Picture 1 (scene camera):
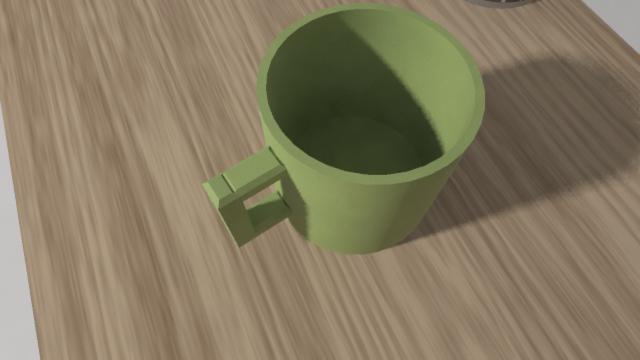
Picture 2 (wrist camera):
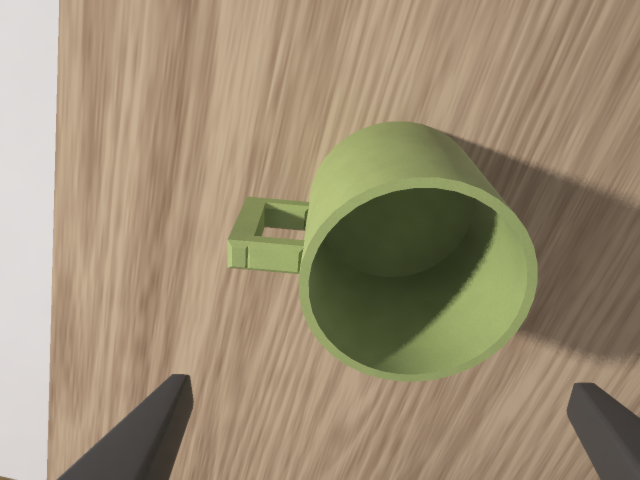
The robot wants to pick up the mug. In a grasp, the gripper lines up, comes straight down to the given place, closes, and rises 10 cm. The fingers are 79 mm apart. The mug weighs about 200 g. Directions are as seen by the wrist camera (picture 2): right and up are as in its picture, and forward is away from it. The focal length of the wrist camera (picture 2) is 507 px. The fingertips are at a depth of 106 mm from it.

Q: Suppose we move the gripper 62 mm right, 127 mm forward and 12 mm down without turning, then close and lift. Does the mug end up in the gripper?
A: No

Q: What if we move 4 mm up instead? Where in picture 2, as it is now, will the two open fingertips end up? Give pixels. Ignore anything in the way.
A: (192, 370) and (570, 378)

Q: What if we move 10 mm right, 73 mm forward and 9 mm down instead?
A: (271, 353) and (495, 357)

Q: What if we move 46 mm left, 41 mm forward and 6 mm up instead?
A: (69, 328) and (339, 333)
